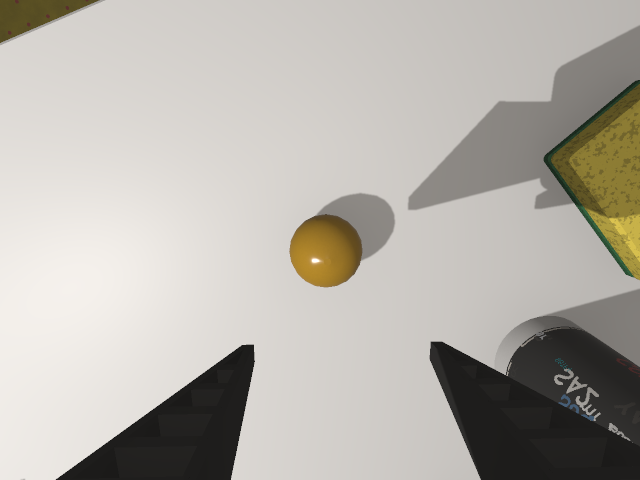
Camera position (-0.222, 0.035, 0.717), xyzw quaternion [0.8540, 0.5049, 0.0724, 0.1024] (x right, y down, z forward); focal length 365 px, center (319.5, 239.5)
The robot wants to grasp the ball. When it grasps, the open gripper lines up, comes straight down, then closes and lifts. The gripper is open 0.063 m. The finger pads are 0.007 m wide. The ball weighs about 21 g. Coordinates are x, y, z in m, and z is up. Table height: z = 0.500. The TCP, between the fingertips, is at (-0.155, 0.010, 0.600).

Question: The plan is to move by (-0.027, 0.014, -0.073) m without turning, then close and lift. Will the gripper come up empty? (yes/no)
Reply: yes

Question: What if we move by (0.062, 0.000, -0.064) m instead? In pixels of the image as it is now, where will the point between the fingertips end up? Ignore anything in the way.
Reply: (384, 375)

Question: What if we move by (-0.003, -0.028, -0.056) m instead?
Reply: (282, 312)
